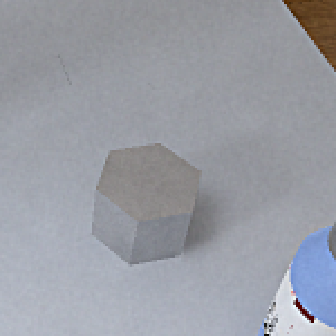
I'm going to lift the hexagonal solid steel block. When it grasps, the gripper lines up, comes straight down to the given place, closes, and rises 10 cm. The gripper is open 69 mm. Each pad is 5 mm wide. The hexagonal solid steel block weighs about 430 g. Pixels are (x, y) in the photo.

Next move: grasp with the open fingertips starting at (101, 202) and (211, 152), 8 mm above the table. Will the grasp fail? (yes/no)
yes
